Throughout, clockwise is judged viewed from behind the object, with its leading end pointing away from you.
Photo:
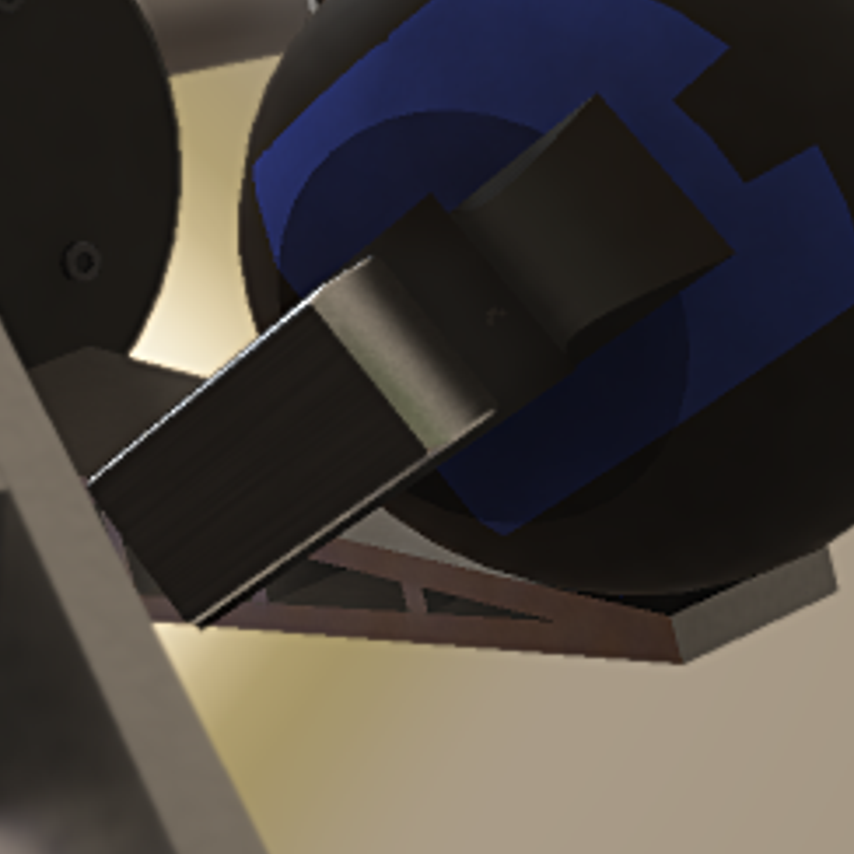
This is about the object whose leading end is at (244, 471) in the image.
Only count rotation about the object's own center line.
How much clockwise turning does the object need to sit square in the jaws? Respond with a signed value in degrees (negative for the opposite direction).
-29
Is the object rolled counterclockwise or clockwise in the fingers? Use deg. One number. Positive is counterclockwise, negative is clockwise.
-29
